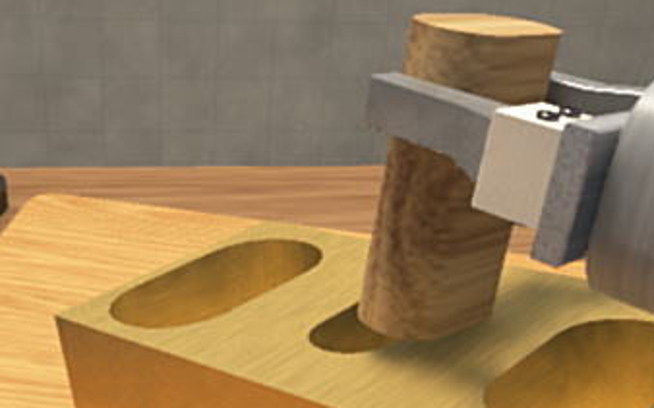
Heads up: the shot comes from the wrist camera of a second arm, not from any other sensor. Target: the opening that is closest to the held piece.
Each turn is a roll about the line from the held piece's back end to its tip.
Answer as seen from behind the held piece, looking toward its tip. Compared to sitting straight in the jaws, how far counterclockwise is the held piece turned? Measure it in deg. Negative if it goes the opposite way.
-1

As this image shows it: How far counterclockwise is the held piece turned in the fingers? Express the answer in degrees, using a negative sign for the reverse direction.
-1
